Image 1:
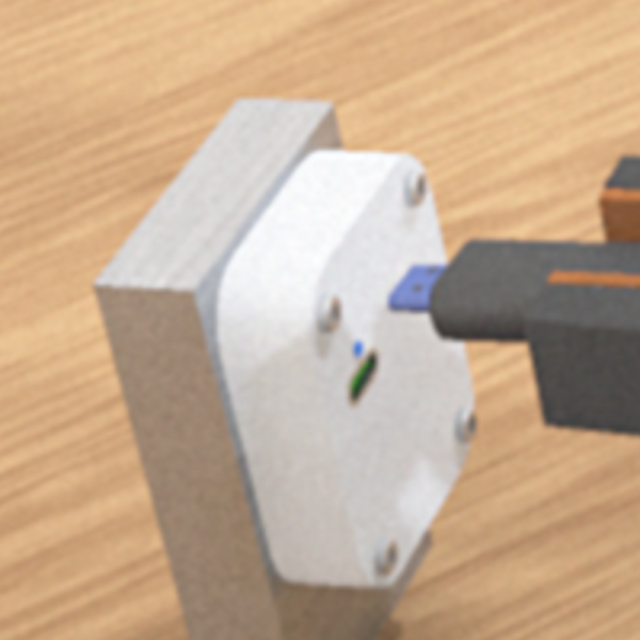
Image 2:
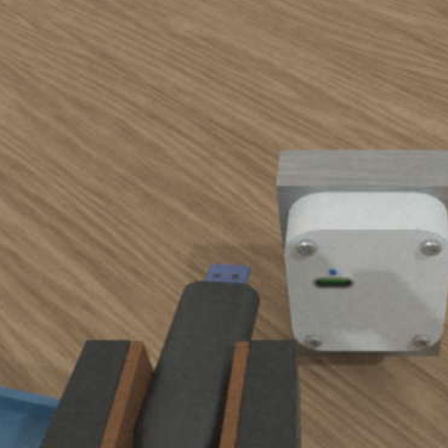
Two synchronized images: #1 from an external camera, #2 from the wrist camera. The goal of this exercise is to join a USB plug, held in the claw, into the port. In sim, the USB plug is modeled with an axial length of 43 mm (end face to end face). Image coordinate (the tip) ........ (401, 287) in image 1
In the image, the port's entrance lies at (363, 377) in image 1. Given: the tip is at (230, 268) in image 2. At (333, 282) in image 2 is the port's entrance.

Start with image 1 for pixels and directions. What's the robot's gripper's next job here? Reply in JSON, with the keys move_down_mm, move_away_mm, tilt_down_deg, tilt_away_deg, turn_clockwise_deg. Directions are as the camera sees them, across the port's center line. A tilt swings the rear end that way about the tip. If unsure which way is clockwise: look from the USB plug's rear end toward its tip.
{"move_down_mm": 11.0, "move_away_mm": 31.5, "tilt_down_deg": 1, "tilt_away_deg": 5, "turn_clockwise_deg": 0}
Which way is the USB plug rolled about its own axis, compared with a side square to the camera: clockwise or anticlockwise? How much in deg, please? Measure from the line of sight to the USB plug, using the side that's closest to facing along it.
Anticlockwise, 34 deg
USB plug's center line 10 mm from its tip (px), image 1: (479, 289)
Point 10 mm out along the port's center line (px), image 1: (437, 381)
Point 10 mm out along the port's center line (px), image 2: (332, 316)
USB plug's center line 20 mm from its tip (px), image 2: (205, 350)
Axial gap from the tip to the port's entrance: 18.2 mm
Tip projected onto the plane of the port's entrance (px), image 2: (242, 203)
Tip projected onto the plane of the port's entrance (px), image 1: (257, 280)
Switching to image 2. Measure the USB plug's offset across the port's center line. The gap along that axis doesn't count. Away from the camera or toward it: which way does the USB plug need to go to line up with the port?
away
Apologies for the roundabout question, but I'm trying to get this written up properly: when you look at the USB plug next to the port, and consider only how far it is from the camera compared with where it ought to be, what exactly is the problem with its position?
It's too close to the camera
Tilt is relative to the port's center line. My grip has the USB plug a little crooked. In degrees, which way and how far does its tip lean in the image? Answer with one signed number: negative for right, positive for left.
-4°
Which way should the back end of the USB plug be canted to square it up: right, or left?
It should be canted right.
